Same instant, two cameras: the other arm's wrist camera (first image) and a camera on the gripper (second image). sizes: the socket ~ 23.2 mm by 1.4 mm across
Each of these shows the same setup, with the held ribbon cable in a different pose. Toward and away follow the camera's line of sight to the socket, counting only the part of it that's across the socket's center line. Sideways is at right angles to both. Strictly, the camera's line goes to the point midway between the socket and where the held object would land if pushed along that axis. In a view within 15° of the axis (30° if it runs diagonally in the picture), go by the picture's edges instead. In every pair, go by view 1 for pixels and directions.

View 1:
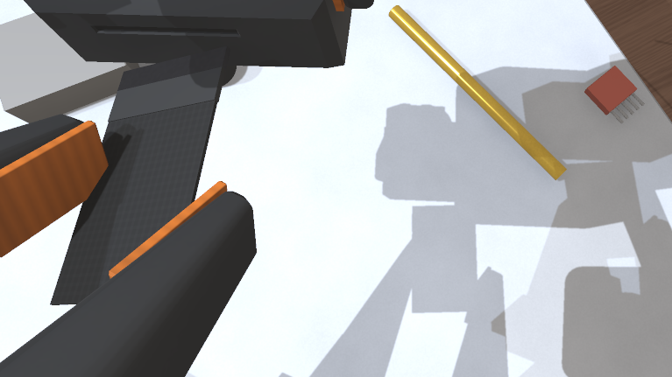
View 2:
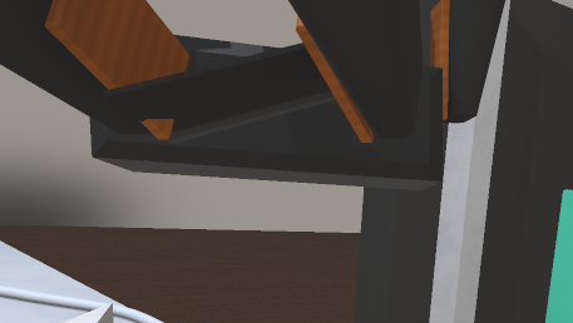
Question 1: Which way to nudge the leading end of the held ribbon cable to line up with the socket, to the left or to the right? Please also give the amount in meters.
left, 0.0025 m

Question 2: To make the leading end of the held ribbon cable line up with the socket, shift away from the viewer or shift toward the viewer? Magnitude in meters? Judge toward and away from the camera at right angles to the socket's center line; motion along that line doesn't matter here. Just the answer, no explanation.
toward, 0.0041 m
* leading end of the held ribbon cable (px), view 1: [175, 60]

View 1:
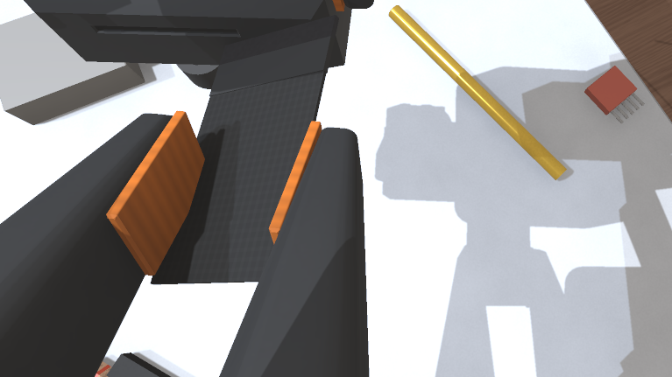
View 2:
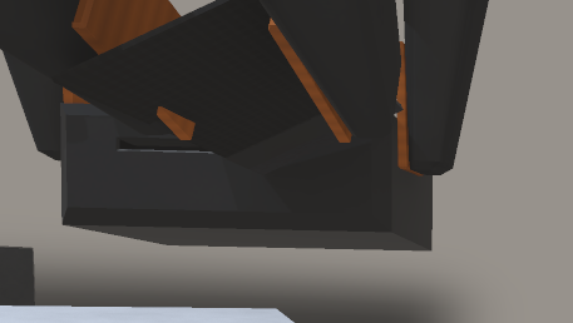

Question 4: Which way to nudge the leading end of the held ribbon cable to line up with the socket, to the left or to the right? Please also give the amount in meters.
left, 0.0161 m

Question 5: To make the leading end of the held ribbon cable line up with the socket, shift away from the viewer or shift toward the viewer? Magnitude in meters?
away, 0.0101 m
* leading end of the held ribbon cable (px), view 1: [279, 32]

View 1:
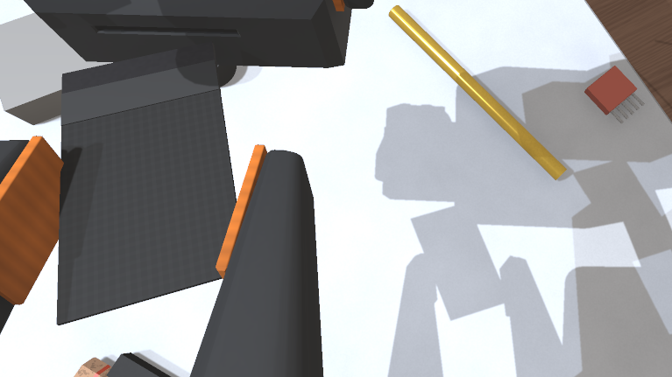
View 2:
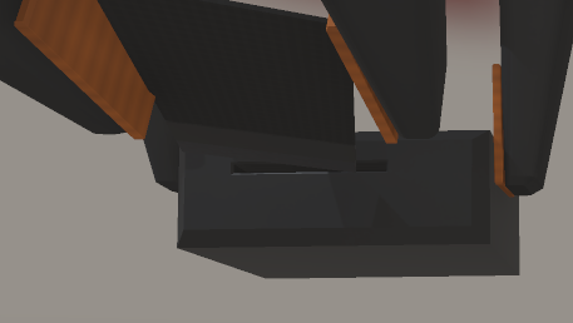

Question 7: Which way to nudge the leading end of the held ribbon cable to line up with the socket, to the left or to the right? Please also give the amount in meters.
right, 0.0023 m

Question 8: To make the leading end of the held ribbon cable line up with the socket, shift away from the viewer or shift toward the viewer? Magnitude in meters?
toward, 0.0022 m
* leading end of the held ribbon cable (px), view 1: [140, 59]

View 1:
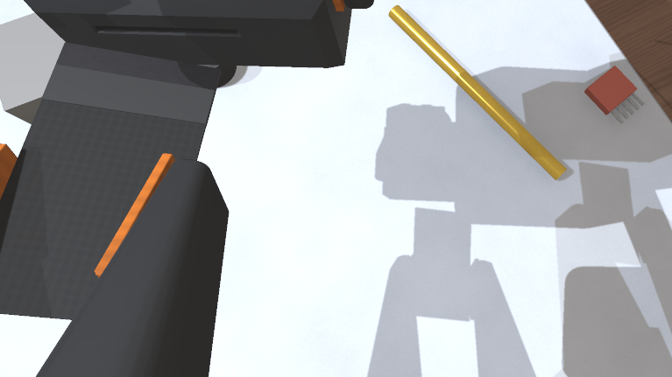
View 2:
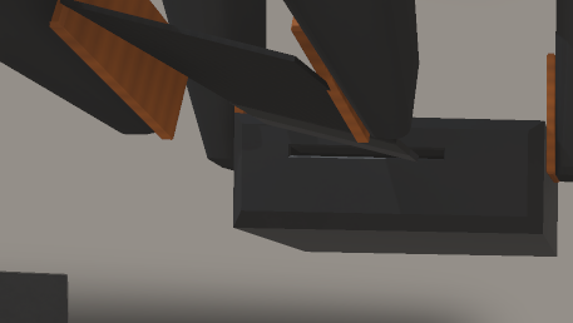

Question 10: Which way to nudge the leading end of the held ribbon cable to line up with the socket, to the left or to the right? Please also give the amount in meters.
right, 0.0017 m
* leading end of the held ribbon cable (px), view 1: [145, 57]

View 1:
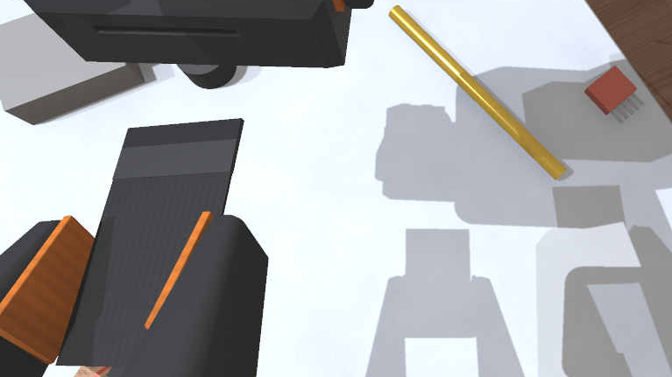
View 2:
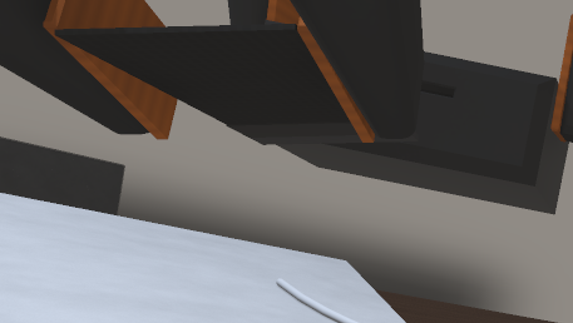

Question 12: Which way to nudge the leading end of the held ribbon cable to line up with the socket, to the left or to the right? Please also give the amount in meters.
left, 0.0065 m

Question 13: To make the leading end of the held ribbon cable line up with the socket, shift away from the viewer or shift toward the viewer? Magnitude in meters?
toward, 0.0109 m
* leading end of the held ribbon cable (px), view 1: [185, 124]
